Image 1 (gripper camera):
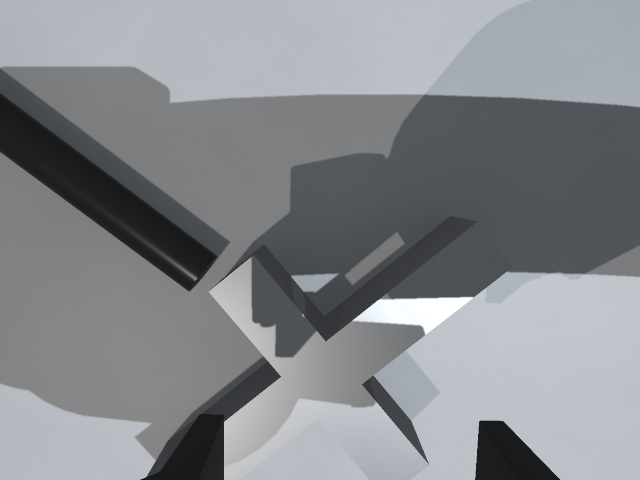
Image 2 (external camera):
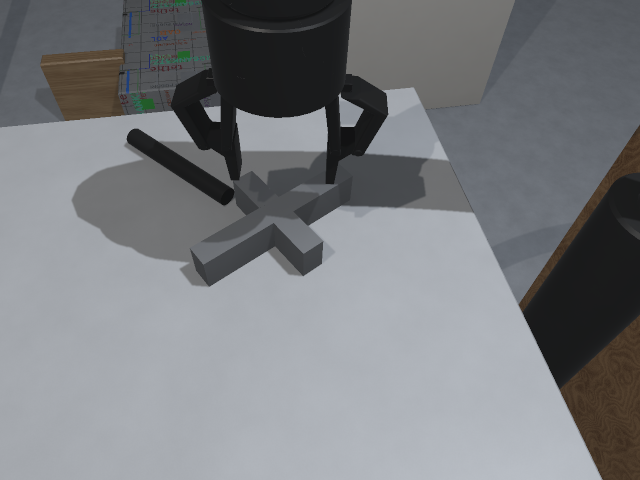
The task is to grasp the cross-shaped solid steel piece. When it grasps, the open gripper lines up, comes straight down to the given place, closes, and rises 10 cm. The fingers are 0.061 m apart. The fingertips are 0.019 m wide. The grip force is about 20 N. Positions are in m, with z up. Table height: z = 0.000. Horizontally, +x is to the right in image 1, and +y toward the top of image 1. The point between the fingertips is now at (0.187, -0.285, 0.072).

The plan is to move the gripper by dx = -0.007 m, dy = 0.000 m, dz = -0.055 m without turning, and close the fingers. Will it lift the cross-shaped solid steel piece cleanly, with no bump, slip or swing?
Yes.

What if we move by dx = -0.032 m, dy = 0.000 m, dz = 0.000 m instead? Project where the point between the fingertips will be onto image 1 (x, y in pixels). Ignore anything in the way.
(219, 455)

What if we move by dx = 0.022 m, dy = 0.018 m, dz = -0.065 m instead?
(396, 310)

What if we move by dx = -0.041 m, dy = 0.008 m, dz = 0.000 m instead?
(178, 425)

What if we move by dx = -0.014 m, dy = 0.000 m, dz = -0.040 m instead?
(300, 384)
